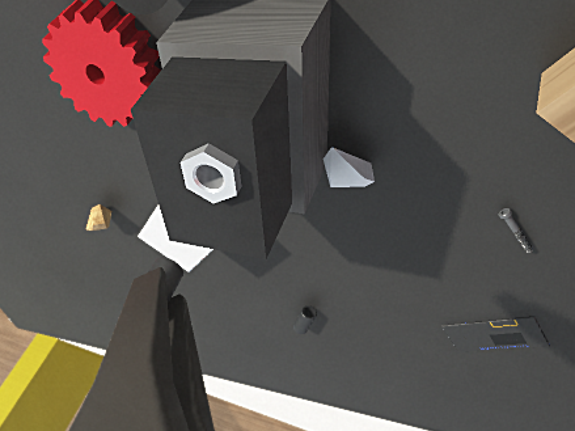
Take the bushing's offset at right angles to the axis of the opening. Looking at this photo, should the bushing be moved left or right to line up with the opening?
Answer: It should be moved left.
